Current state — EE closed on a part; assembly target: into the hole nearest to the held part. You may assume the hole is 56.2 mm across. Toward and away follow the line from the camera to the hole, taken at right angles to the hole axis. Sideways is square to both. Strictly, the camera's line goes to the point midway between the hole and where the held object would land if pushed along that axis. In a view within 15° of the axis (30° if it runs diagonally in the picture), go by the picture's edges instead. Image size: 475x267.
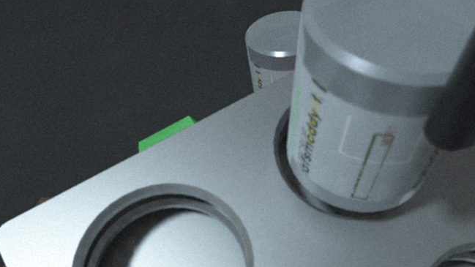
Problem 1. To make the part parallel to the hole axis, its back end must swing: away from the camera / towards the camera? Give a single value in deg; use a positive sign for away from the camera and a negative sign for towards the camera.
-6
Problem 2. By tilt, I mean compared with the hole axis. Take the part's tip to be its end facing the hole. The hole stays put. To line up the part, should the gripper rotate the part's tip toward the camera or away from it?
Rotate the tip 6° away from the camera.
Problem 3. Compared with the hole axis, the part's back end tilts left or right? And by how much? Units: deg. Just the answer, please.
7 degrees left
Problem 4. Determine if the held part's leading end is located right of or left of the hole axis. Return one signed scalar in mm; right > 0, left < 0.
+3
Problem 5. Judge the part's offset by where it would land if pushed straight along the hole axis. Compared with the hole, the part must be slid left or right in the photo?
Left
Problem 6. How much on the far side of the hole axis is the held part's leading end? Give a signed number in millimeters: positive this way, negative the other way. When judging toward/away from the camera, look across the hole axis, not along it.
-4
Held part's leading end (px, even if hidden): [355, 154]
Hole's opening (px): [348, 148]
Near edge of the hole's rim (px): [316, 204]
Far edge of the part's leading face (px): [378, 114]
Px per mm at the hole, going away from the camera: 2.1
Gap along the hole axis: 5 mm
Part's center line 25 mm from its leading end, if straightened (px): [375, 118]
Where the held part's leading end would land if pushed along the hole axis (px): [351, 160]
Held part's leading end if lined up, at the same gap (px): [351, 142]
